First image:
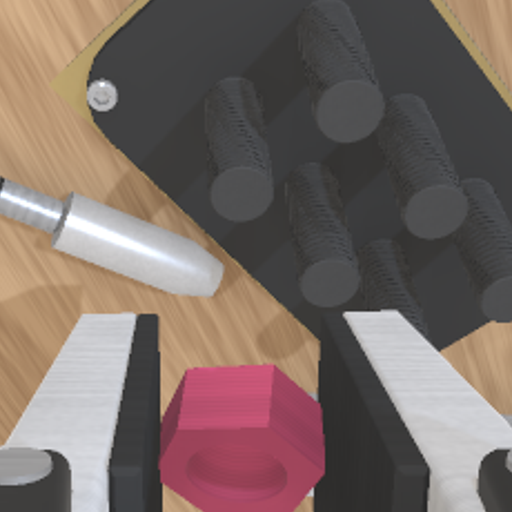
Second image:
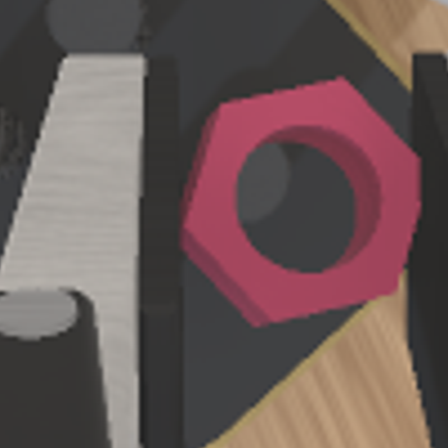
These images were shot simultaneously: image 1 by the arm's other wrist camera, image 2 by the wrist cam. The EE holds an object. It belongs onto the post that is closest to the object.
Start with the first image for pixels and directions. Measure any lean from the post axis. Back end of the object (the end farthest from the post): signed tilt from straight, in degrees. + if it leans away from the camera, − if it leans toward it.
7.7°

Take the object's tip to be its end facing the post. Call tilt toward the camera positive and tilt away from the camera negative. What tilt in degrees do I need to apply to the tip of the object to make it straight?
-7.7°

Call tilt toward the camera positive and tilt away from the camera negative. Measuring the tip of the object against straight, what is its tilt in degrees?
+7.7°

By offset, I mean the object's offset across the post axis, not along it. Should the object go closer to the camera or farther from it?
Farther

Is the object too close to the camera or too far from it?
Too close

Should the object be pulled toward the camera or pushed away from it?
pushed

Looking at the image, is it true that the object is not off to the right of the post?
Yes

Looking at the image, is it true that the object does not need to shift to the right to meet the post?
No

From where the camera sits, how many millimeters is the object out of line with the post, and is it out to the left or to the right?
1.8 mm, to the left

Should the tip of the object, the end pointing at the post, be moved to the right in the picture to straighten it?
No
